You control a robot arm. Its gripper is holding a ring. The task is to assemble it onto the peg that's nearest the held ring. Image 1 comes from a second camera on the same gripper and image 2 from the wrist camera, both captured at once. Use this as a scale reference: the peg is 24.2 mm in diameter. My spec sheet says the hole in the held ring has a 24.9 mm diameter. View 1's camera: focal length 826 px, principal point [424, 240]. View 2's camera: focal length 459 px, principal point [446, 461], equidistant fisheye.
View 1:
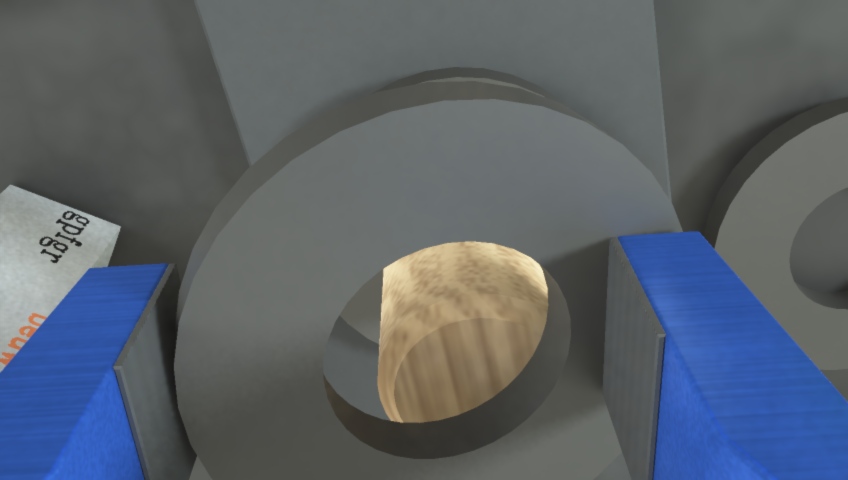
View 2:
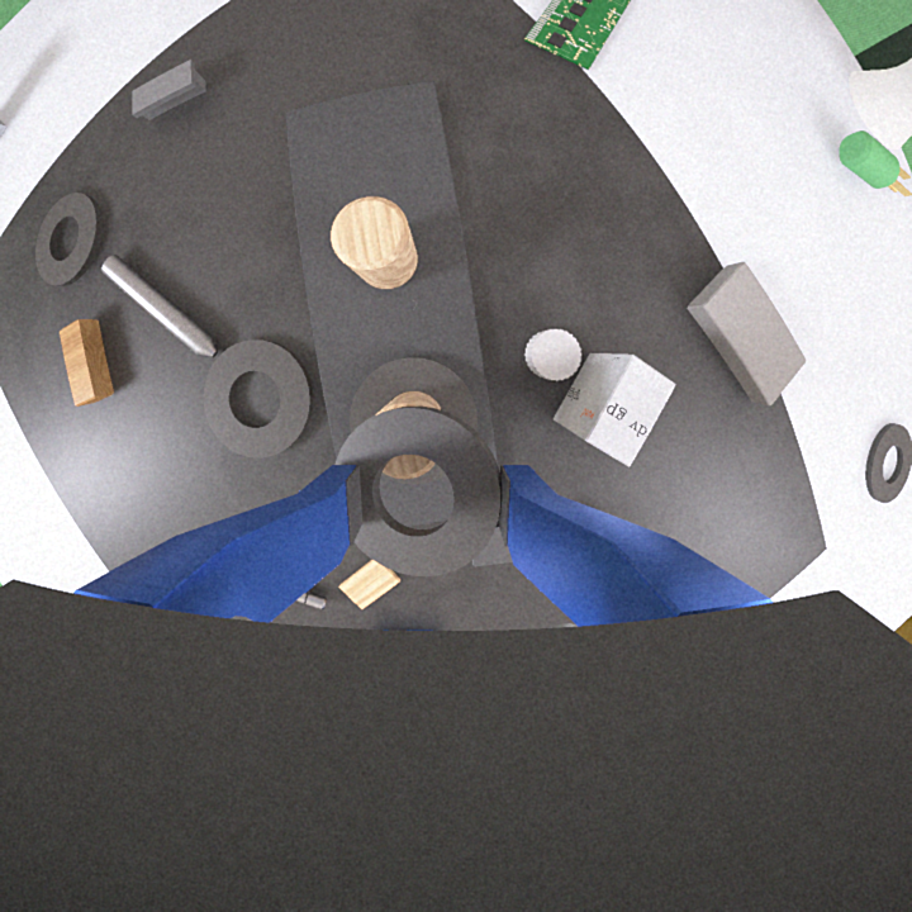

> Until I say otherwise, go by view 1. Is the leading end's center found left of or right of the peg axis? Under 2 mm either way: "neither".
left
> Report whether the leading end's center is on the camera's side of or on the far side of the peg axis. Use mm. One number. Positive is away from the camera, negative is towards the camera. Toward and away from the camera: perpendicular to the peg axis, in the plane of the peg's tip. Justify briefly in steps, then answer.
View 1: leading end at [435, 324], peg at [480, 391]
View 2: leading end at [417, 490], peg at [403, 443]
Let g be the gap along the axis, d the offset away from view 1's camera, and s the offset to the right in view 1
s ≈ -4.2 mm
In view 1 it looks -7.2 mm out along the axis: 0.61 g + 0.79 d + 0.03 s = -7.2
In view 2 it looks 11.2 mm out along the axis: 0.22 g - 0.86 d + 0.45 s = 11.2
Solving: g = 6.1 mm, d = -13.7 mm
Final answer: -13.7
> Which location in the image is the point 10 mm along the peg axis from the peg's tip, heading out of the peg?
[487, 449]
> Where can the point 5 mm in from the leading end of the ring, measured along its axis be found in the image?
[448, 351]
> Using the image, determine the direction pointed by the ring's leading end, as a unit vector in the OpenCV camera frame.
[-0.25, -0.43, 0.87]
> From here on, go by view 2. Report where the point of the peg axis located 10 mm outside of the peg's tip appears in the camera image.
[400, 449]
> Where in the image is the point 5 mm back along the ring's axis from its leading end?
[412, 495]
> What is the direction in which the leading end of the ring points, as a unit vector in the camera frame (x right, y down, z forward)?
[0.23, -0.22, 0.95]
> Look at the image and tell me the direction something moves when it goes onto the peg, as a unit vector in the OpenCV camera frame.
[0.00, -0.23, 0.97]
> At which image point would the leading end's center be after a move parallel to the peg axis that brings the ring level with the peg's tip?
[419, 485]
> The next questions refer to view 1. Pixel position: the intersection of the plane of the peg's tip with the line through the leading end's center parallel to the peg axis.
[433, 294]
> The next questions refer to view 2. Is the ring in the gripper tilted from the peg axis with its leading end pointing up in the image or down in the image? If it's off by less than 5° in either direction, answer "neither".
neither
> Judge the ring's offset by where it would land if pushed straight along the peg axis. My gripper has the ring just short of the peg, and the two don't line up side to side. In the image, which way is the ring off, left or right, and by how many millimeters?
Right, 4.7 mm
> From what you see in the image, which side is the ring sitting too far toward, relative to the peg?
The right
